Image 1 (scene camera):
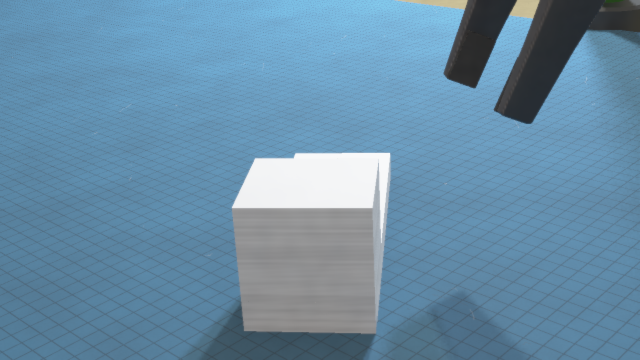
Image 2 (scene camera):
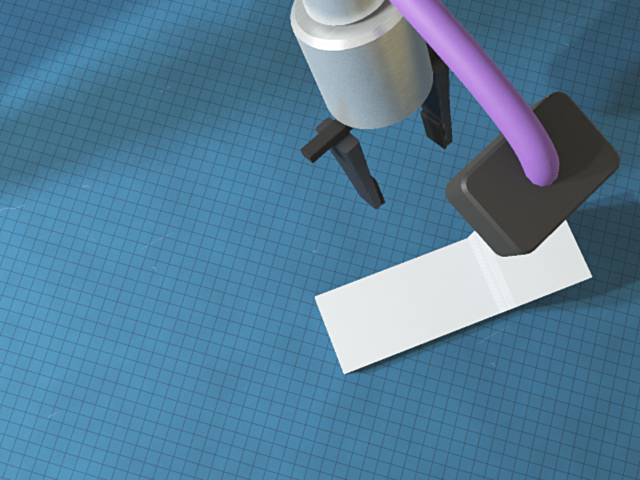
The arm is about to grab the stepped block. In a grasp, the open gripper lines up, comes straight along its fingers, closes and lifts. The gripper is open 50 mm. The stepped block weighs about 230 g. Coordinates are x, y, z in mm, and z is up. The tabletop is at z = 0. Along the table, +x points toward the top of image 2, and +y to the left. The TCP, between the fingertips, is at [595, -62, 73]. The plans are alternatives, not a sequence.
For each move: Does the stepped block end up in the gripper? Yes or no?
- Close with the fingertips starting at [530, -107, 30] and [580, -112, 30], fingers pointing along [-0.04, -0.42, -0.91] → No
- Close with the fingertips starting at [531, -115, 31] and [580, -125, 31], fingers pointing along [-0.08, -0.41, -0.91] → No
